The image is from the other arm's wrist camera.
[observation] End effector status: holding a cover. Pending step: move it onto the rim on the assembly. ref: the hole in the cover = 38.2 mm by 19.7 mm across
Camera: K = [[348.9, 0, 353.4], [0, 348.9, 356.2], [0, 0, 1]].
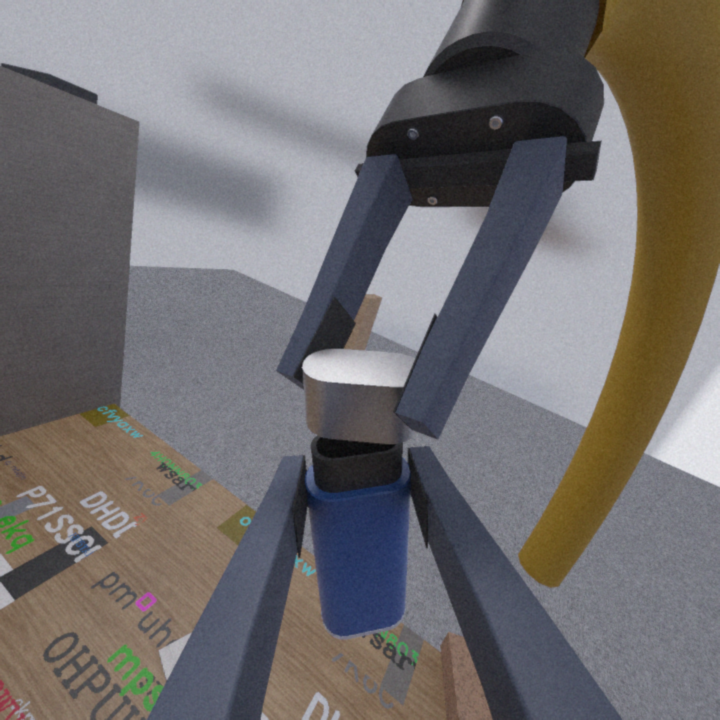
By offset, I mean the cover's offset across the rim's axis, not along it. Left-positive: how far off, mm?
-2 mm

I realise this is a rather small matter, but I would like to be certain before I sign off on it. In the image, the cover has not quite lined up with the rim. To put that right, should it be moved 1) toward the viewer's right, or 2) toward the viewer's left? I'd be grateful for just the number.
2

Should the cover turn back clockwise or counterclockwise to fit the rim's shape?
counterclockwise

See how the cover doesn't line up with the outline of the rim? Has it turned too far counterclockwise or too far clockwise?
clockwise

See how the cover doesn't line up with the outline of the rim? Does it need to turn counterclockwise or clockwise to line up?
counterclockwise

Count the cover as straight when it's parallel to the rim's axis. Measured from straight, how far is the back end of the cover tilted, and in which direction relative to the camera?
3°, toward the camera

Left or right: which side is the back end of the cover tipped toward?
Right

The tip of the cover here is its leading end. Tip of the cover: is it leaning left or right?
Left.

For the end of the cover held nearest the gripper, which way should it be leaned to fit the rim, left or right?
left

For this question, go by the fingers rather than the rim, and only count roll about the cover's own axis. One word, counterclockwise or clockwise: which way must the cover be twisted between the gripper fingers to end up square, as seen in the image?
clockwise

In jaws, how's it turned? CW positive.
-29°

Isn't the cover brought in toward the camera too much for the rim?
Yes
